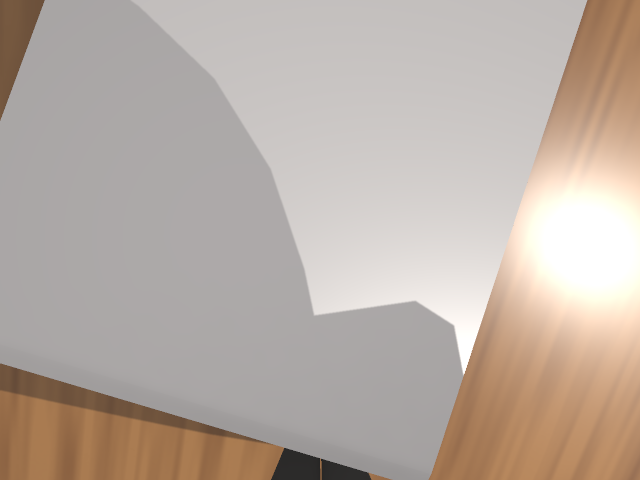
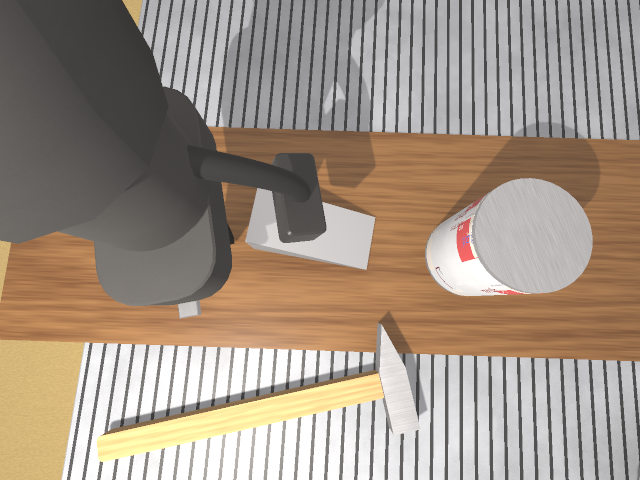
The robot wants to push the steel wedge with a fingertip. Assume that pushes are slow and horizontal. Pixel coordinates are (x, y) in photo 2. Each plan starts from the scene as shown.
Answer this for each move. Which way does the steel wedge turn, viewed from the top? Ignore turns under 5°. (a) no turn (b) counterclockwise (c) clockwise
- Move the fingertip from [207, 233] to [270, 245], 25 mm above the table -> b
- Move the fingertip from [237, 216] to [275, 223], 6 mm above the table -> a
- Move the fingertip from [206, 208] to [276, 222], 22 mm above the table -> a
